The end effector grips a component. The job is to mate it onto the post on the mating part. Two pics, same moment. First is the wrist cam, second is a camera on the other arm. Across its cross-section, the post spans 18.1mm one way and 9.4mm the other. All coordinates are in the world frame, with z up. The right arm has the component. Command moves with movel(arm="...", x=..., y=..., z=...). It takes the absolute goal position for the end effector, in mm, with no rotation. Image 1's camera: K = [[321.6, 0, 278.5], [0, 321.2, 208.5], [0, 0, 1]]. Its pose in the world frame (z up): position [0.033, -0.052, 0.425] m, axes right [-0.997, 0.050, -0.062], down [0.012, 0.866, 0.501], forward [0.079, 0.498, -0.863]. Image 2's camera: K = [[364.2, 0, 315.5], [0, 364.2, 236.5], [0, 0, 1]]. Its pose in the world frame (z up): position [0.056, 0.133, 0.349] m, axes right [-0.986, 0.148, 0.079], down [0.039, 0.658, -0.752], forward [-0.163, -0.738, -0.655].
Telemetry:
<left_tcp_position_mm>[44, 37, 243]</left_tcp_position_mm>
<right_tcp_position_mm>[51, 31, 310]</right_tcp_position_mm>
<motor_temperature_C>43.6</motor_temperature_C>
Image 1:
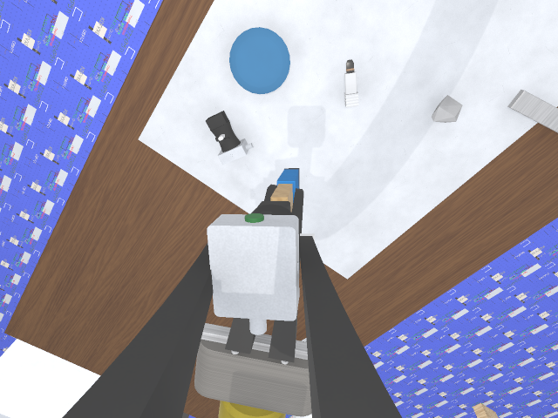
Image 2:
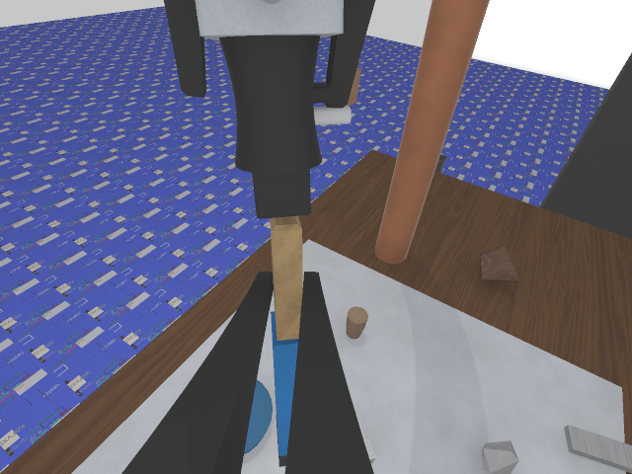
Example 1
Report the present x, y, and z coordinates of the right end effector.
[51, 31, 310]

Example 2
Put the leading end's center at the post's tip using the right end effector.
movel(arm="right", x=50, y=29, z=303)
